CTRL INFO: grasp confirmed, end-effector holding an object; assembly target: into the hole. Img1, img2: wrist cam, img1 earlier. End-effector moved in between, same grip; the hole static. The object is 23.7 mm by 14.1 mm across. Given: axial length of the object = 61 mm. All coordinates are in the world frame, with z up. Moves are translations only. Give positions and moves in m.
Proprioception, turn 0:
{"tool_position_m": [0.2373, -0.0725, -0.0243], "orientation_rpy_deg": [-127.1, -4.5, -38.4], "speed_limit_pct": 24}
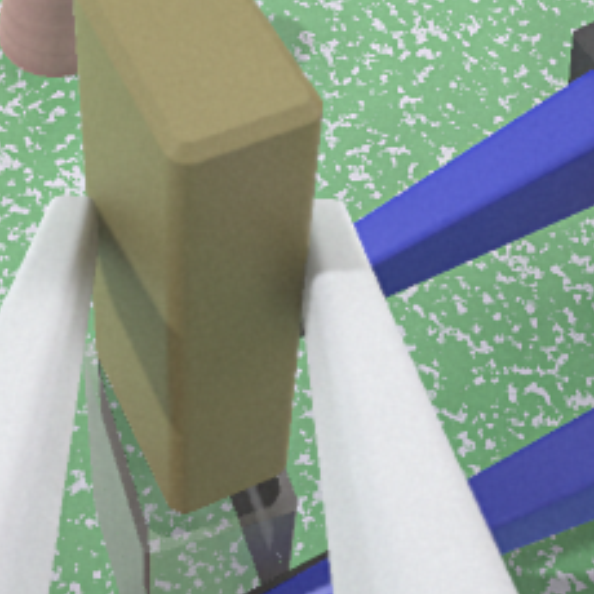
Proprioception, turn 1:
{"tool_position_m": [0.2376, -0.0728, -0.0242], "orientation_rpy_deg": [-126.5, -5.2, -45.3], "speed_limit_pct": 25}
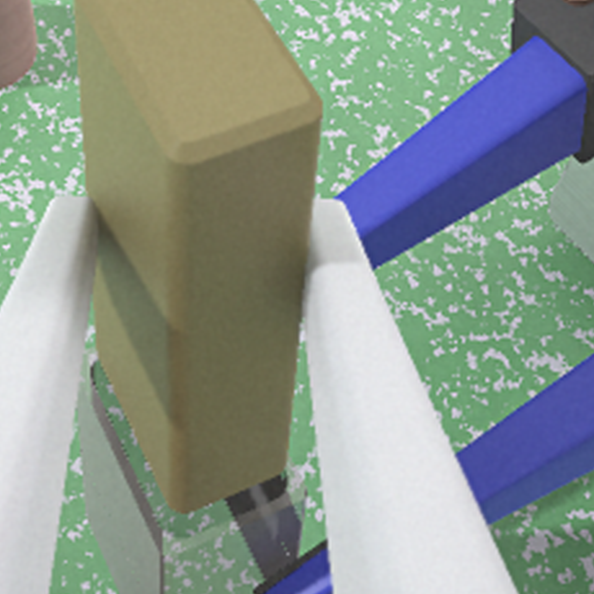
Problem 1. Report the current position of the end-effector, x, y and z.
[0.2376, -0.0728, -0.0242]

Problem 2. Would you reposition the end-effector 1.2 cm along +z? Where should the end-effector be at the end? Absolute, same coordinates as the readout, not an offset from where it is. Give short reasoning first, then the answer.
Now at [0.2376, -0.0728, -0.0242]
Move by [0.0000, 0.0000, 0.0120]
x: 0.2376 + 0.0000 = 0.2376
y: -0.0728 + 0.0000 = -0.0728
z: -0.0242 + 0.0120 = -0.0122
Final answer: [0.2376, -0.0728, -0.0122]
